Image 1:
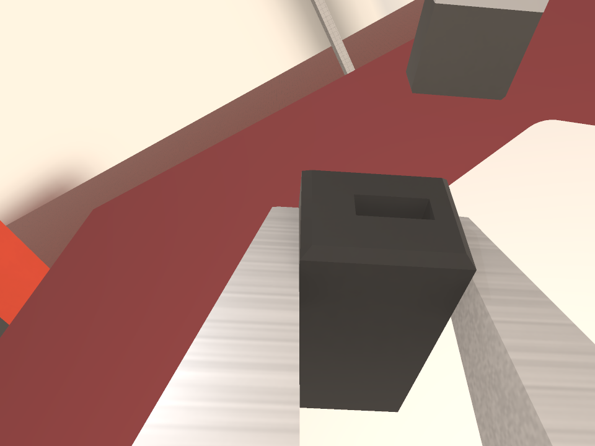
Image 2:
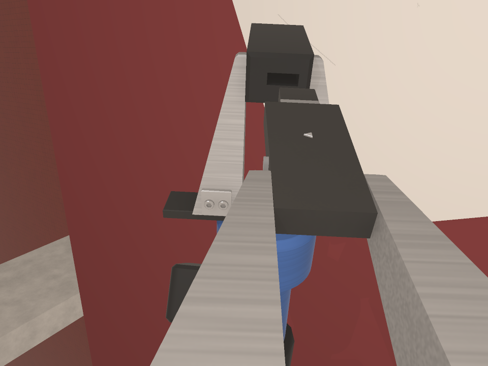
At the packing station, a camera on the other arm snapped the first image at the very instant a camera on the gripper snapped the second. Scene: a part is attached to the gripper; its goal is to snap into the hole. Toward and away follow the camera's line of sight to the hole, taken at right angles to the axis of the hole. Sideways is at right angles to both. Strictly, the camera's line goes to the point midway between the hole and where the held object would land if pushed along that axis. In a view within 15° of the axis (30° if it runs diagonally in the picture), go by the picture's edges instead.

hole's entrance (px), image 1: [393, 206]
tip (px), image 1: [453, 88]
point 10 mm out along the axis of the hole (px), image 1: [405, 165]
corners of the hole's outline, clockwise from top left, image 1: [353, 194], [429, 198], [435, 219], [356, 215]
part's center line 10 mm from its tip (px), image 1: [475, 23]
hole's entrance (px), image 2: [282, 79]
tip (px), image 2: [296, 94]
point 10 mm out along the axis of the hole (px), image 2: [283, 86]
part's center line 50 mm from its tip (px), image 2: [308, 154]
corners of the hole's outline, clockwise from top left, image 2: [267, 72], [299, 74], [297, 86], [266, 84]
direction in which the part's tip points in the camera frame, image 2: [0.04, -0.57, 0.82]
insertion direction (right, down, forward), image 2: [0.05, -0.57, 0.82]
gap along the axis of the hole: 24 mm
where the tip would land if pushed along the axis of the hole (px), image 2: [292, 75]
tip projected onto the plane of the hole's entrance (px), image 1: [415, 200]
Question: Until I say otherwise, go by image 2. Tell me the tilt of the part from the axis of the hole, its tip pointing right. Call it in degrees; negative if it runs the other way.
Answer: -0.7
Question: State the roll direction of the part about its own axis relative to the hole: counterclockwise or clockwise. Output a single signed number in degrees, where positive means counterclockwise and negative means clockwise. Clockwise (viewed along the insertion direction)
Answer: 0.0
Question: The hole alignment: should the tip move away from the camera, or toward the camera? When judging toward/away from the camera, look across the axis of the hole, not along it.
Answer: away
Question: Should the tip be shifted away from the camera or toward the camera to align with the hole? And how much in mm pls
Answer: away, 1 mm
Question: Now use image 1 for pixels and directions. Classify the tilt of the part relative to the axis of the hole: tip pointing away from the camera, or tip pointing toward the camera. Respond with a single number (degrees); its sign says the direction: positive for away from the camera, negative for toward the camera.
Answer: -0.3
